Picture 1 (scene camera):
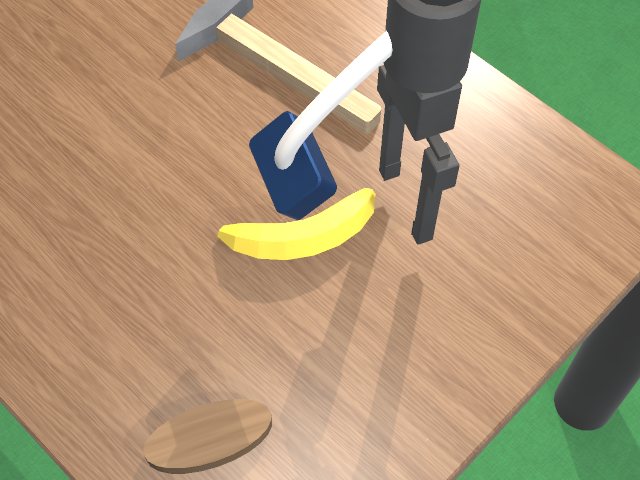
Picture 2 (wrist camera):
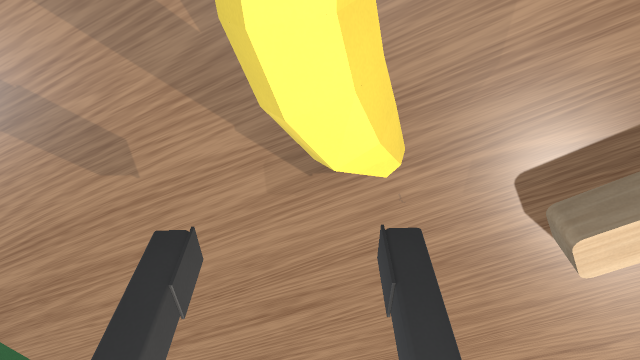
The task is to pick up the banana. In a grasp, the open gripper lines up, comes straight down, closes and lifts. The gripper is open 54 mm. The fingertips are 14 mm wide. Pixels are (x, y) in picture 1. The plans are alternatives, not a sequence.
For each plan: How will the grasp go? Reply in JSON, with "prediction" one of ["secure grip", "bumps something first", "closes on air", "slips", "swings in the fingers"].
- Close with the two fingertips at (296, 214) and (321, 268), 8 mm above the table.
{"prediction": "secure grip"}
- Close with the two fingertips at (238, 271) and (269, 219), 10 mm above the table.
{"prediction": "secure grip"}
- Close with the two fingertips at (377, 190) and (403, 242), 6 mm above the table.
{"prediction": "bumps something first"}
